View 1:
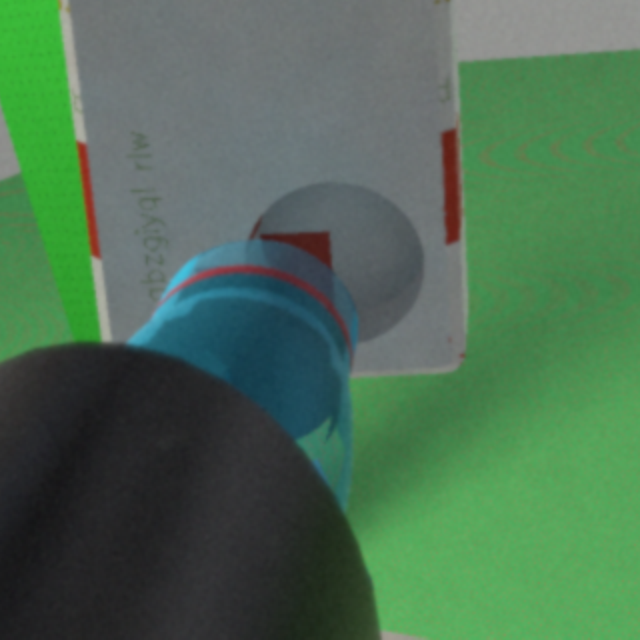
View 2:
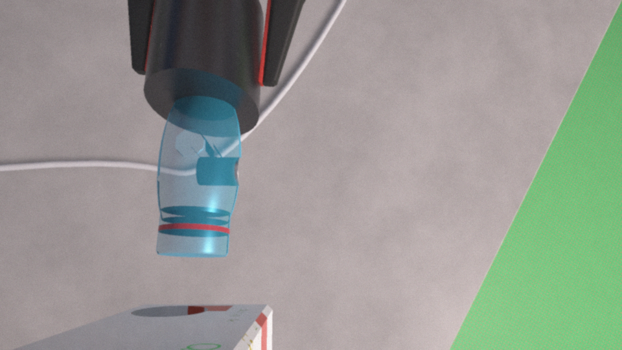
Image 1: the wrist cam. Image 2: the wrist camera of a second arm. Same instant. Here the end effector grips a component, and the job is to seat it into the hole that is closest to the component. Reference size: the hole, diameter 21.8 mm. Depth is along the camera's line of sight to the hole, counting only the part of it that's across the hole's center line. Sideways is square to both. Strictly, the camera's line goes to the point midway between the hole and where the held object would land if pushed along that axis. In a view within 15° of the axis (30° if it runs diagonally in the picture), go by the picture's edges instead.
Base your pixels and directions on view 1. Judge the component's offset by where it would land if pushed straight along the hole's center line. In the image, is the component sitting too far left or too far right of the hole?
Left
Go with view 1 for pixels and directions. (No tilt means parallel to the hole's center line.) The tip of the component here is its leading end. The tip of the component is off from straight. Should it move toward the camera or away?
away
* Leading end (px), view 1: x=261, y=322
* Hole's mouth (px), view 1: x=335, y=265
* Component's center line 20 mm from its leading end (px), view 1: x=221, y=430
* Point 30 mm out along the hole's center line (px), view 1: x=297, y=383
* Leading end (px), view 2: x=192, y=255
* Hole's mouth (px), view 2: x=170, y=310
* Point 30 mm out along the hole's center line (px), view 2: x=176, y=210
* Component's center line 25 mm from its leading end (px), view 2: x=199, y=176
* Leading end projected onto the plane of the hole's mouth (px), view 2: x=189, y=311
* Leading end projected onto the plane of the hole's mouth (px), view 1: x=286, y=264
